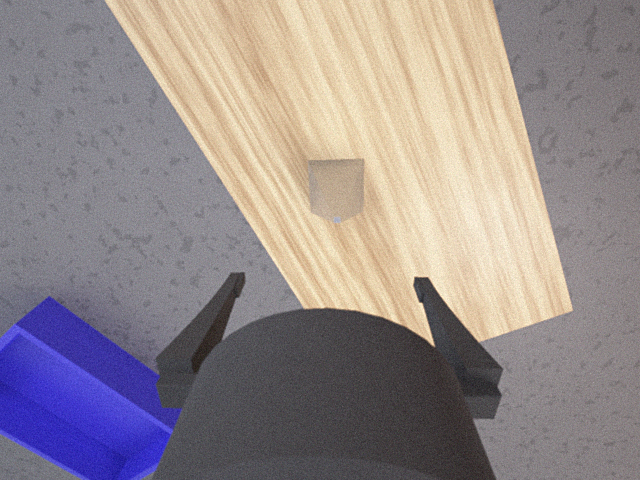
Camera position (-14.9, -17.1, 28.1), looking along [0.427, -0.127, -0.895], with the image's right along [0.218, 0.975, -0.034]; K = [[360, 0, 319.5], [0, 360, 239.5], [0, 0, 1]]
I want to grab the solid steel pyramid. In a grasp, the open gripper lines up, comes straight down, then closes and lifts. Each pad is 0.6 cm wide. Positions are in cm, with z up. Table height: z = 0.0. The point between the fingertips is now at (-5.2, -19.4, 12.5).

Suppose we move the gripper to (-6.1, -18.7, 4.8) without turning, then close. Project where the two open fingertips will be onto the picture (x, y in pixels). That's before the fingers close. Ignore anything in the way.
(274, 204) and (399, 207)

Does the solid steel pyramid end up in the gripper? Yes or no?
Yes

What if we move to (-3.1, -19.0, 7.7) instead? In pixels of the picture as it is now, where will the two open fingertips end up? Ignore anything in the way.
(277, 263) and (409, 266)

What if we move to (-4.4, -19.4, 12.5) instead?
(250, 289) and (415, 294)

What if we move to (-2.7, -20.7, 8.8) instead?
(250, 282) and (384, 285)

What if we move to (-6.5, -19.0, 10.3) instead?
(253, 235) and (409, 238)

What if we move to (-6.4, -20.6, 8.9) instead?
(232, 231) and (377, 234)

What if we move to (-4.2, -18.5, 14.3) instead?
(261, 311) and (441, 316)

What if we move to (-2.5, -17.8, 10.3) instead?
(293, 290) and (438, 293)

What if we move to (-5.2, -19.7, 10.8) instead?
(247, 261) and (401, 264)
